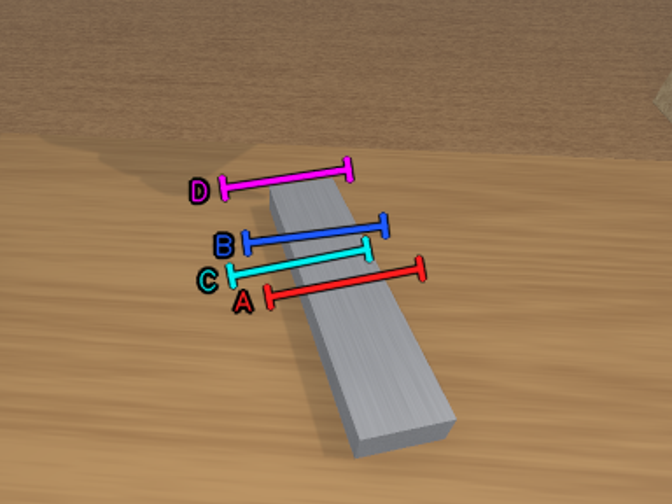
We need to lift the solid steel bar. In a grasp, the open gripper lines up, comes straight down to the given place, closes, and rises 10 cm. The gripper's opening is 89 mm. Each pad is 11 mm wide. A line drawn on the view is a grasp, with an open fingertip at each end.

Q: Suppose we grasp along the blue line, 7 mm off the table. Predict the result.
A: It swings in the fingers, since they grip too far from its center of mass.
